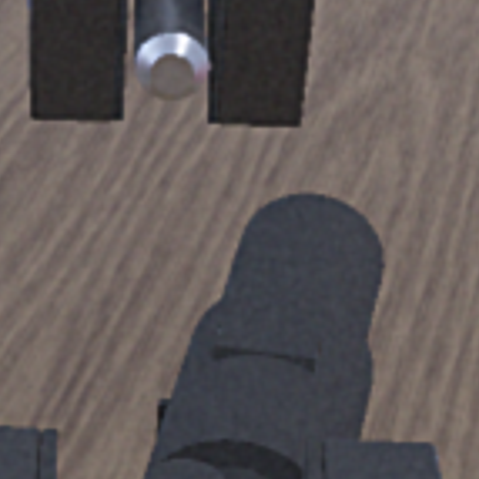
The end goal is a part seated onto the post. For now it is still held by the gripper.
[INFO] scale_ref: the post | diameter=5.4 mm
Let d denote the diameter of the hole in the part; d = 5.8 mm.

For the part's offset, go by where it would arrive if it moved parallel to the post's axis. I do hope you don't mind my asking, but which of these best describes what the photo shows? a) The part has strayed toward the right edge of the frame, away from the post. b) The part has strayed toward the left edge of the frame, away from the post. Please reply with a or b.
a

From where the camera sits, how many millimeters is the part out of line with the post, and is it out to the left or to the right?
8.5 mm, to the right

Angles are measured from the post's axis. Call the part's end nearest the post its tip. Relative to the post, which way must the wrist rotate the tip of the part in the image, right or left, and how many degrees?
Left, 11 degrees

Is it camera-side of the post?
No.
